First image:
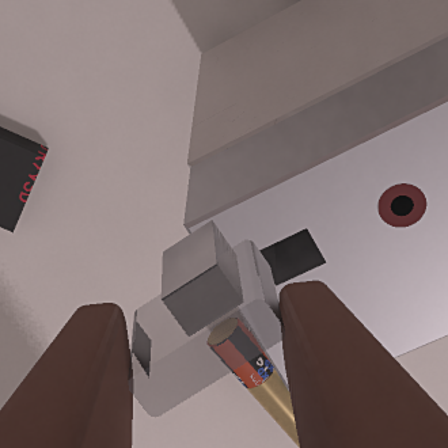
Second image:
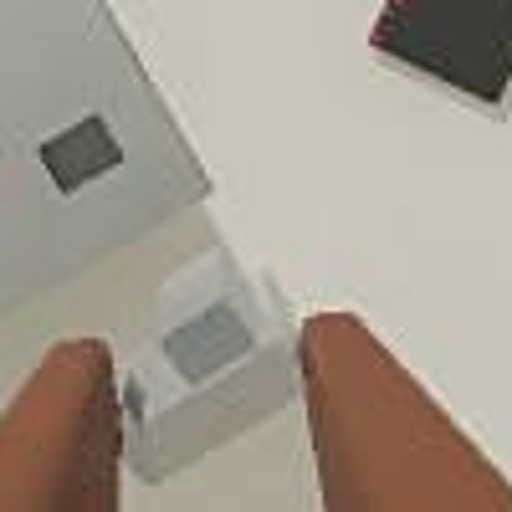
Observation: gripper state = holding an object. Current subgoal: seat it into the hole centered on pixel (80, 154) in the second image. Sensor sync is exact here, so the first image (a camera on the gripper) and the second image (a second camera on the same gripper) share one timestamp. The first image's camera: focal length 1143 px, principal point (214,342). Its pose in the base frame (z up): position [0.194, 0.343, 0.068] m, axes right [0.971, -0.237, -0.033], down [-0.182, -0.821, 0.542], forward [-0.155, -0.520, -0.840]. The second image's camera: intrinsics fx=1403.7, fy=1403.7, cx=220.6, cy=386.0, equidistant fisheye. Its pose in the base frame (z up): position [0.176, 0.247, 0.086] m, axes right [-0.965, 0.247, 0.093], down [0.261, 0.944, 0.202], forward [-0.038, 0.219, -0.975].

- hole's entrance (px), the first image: (291,257)
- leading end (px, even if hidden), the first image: (199,252)
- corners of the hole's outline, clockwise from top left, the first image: (255,252), (306,227), (326,262), (276,286)
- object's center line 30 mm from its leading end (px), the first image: (204,331)
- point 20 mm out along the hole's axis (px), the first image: (294,321)
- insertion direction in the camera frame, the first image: [0.03, -0.54, 0.84]
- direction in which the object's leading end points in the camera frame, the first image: [-0.03, -0.38, 0.92]
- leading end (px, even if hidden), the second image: (204,284)
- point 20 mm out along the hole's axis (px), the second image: (79,160)
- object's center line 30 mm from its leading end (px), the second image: (210,382)
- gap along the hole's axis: 25.2 mm
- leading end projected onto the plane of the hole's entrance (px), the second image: (188,259)
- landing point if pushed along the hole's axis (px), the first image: (206,177)
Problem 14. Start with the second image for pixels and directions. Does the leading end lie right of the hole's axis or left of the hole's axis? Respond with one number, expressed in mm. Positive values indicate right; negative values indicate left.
14.1
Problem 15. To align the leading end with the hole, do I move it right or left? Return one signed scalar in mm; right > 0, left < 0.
-14.1
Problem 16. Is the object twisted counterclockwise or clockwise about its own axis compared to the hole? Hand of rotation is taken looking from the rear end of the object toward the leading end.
counterclockwise
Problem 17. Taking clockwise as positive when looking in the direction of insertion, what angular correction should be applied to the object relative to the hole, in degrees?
4.4°
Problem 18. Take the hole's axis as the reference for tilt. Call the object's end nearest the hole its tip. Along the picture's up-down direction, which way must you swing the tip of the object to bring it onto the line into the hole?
Downward
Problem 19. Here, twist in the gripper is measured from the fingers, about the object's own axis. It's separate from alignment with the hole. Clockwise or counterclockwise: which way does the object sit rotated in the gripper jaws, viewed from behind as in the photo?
Counterclockwise
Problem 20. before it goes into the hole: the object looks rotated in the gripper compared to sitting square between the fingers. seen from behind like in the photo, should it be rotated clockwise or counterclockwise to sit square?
clockwise
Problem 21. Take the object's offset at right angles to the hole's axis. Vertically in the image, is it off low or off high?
Low
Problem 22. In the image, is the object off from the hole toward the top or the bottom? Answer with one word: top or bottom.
bottom
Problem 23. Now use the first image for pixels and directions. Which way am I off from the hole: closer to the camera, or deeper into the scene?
Closer to the camera.
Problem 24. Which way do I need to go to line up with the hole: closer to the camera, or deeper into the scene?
Deeper into the scene.
